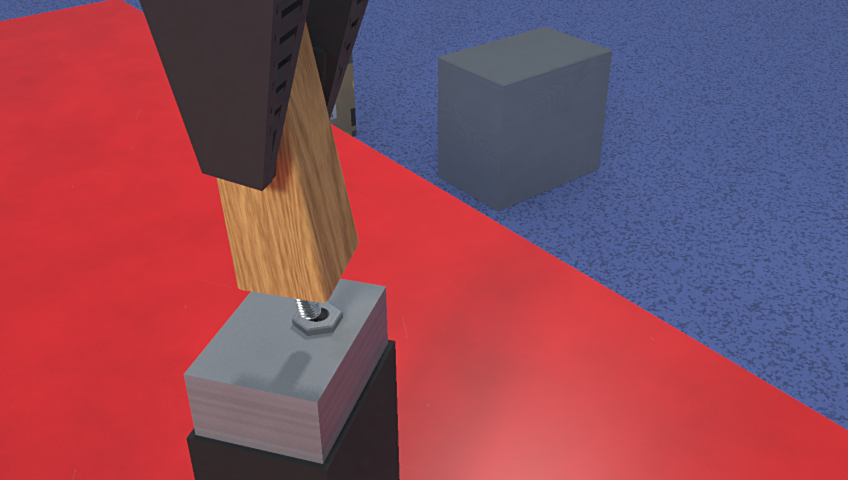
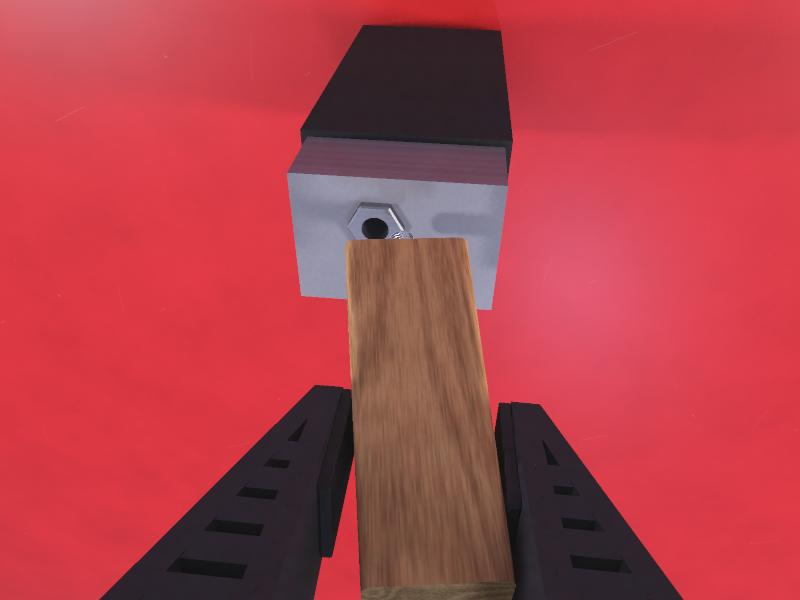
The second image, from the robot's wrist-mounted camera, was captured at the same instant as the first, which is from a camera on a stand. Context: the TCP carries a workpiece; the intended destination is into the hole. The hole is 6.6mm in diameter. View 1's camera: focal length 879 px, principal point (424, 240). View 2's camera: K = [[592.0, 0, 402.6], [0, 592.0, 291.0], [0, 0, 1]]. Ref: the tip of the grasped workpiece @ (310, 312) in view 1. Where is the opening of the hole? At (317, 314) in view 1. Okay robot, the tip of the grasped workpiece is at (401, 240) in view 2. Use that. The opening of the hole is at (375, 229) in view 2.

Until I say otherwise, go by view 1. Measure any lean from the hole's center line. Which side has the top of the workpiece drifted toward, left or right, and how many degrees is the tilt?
Left, 4.9°

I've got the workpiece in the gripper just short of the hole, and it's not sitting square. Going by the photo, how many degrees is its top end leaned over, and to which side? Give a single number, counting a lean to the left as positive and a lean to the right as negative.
4.9°

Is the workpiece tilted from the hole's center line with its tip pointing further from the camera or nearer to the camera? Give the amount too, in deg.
Further, 7.5°

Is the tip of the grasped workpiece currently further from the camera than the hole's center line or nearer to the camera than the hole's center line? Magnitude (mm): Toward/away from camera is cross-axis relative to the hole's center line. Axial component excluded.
Nearer, 7 mm
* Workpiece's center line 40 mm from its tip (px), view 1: (283, 189)
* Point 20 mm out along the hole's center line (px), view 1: (311, 252)
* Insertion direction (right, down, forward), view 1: [0.01, 0.85, 0.53]
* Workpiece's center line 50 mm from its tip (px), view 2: (416, 412)
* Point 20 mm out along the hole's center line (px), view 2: (362, 279)
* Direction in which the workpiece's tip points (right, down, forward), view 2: [-0.05, -0.63, 0.77]
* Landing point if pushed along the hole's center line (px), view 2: (403, 226)
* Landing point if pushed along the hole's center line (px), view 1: (311, 330)
